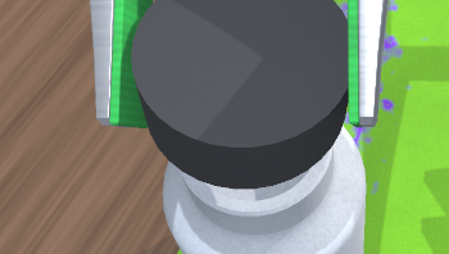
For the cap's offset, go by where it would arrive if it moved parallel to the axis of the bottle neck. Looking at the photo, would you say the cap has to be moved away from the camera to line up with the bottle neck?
Yes

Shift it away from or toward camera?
Away

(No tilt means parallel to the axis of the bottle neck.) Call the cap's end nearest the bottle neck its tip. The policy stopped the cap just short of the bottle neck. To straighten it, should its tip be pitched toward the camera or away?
Its tip should be pitched toward the camera.

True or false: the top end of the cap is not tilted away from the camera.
True

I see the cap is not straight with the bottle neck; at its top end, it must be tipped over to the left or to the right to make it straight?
It must be tipped to the left.

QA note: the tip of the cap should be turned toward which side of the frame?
Right

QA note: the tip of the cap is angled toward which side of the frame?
Left
